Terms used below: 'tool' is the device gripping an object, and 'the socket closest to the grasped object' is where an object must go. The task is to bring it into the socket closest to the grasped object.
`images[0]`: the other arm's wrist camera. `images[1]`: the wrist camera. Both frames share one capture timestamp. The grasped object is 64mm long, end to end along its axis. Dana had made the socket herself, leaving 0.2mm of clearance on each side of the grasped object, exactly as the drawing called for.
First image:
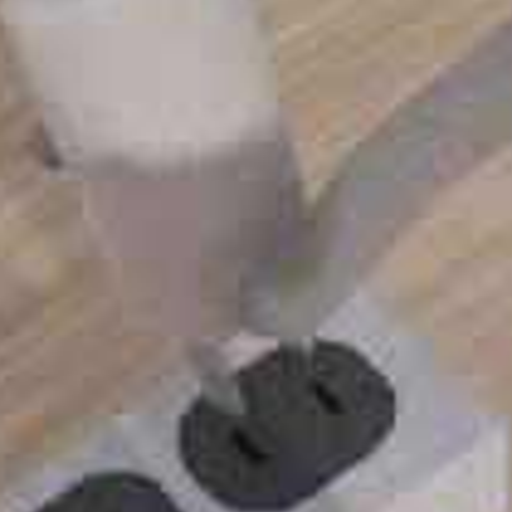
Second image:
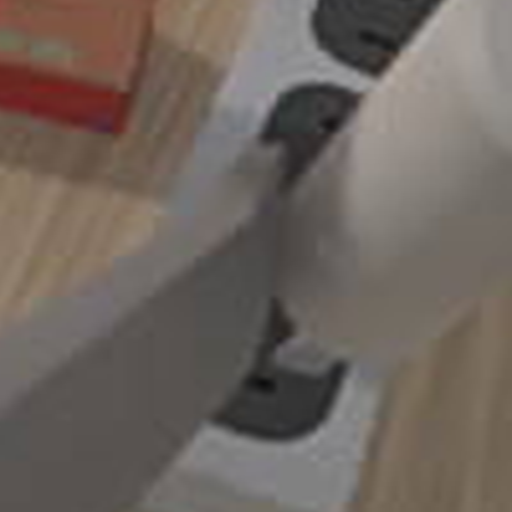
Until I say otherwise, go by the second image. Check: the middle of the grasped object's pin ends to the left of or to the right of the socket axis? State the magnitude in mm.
right, 3.3 mm

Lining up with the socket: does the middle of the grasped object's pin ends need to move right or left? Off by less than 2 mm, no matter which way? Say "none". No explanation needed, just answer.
left

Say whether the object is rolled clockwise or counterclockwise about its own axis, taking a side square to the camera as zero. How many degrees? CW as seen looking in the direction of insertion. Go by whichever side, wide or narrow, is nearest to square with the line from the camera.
counterclockwise, 35°

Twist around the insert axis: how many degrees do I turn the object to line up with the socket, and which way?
12°, clockwise

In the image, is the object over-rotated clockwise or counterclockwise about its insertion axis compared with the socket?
counterclockwise

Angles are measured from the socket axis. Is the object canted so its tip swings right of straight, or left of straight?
Left

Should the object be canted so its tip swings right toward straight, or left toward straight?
Right
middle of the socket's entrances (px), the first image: (286, 421)
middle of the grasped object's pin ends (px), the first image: (260, 375)
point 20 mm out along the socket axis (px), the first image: (264, 329)
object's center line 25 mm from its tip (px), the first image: (207, 230)
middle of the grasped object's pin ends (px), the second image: (301, 322)
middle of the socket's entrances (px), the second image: (266, 340)
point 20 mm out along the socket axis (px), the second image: (294, 270)
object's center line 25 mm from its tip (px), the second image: (383, 241)
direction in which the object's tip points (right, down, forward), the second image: [-0.44, 0.57, 0.69]
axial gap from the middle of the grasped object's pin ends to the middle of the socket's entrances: 7.5 mm
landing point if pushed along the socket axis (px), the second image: (290, 346)
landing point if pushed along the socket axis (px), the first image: (269, 408)

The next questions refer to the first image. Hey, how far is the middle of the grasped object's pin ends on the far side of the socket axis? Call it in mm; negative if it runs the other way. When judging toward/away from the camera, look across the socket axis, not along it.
+2.8

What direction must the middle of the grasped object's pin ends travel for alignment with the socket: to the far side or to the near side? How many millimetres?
near side, 2.8 mm
